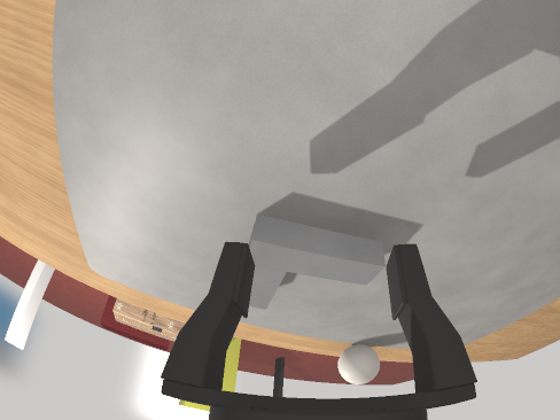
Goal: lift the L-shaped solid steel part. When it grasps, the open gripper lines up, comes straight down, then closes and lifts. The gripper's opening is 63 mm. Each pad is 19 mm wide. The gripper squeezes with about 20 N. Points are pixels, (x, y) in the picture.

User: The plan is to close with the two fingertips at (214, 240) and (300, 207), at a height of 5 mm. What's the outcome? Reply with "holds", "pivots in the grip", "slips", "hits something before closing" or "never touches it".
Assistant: slips
